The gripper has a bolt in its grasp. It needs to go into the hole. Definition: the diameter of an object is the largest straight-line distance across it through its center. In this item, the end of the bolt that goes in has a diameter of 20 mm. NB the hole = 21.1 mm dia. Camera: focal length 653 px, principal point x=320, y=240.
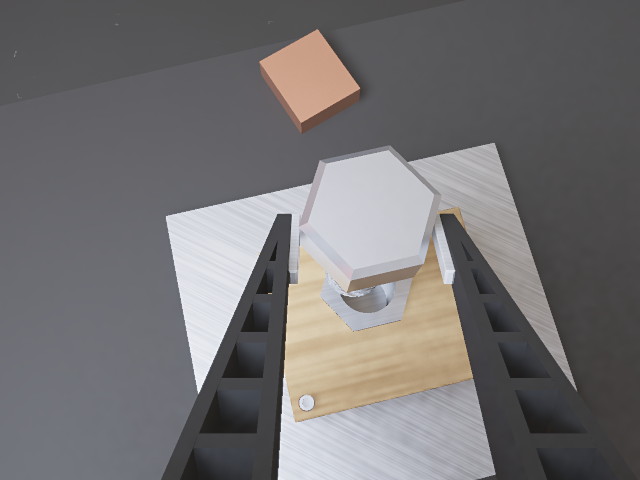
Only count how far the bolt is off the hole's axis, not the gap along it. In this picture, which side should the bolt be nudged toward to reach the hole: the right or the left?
It should be nudged toward the right.
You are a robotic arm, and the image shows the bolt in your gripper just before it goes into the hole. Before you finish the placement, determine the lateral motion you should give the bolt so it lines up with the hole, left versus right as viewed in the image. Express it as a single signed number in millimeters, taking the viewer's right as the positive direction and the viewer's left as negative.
+6 mm
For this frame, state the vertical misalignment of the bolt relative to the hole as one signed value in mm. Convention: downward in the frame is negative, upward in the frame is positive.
+1 mm
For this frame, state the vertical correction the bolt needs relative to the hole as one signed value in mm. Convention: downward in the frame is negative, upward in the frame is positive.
-1 mm
